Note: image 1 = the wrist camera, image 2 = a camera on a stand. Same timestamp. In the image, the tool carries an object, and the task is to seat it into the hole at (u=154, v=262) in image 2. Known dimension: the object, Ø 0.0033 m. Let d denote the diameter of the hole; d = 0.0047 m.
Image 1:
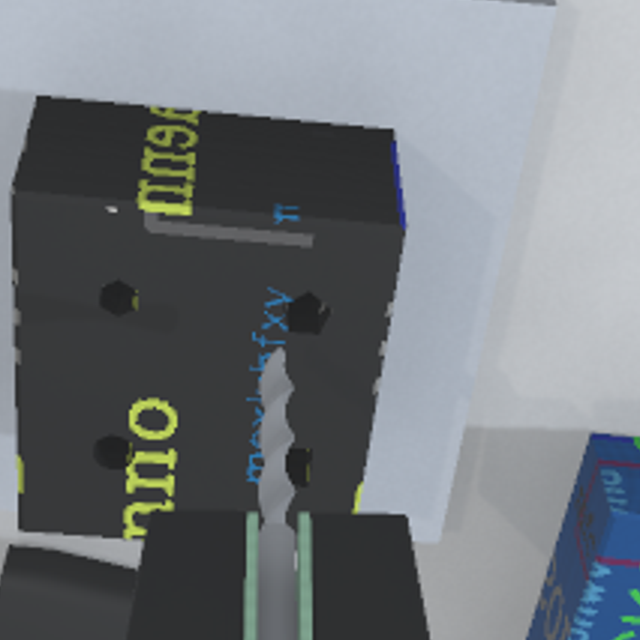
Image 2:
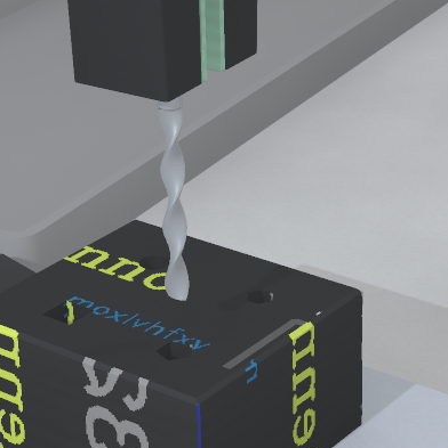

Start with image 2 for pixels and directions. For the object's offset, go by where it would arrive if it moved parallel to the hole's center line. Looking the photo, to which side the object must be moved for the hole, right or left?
Left

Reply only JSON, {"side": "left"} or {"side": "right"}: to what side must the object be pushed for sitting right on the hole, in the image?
{"side": "left"}

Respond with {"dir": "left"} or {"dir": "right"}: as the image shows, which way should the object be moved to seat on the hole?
{"dir": "left"}

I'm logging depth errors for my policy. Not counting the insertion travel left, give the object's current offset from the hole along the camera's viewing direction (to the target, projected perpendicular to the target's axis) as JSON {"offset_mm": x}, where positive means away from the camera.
{"offset_mm": -23.9}

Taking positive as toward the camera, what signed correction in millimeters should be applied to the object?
-23.9 mm
